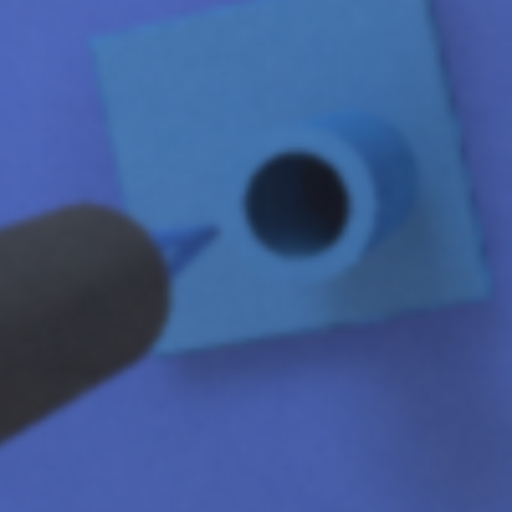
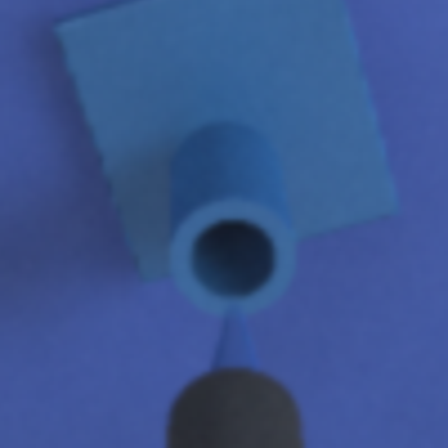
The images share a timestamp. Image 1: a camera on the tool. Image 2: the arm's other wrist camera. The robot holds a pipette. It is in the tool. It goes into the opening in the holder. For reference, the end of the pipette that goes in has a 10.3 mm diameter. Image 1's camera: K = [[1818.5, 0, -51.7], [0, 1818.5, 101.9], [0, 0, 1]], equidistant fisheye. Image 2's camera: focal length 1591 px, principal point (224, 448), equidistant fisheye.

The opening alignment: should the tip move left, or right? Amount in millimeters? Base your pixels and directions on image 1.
4.4 mm right
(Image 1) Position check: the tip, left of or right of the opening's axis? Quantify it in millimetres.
4.4 mm left
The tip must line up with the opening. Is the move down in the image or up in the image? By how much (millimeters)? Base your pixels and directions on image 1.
0.5 mm up
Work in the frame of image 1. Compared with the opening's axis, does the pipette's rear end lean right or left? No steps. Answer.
left
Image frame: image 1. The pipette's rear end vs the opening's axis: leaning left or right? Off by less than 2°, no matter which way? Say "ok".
left
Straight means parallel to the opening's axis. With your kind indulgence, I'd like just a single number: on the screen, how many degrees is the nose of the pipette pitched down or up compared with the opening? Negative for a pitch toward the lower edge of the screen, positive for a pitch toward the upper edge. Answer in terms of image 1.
+2°
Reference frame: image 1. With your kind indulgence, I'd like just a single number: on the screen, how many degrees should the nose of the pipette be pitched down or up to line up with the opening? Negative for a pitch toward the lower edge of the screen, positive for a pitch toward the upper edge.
-2°
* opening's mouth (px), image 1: (296, 205)
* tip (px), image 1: (211, 232)
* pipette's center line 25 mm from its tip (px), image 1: (141, 265)
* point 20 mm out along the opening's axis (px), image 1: (263, 220)
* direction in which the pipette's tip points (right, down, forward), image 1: [0.43, -0.07, 0.90]
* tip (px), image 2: (234, 309)
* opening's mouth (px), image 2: (233, 259)
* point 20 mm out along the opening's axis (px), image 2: (237, 308)
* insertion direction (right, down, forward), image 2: [-0.03, -0.50, 0.87]
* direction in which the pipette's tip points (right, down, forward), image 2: [0.01, -0.46, 0.89]
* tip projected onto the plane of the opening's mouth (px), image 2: (228, 235)
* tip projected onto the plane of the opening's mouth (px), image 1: (265, 208)
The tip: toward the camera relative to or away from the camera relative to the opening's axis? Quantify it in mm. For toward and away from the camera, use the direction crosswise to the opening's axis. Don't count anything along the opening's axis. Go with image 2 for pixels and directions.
4.4 mm toward
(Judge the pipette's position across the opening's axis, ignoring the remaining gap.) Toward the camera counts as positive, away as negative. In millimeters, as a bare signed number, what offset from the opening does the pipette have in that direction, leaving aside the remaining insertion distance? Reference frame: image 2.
4.4
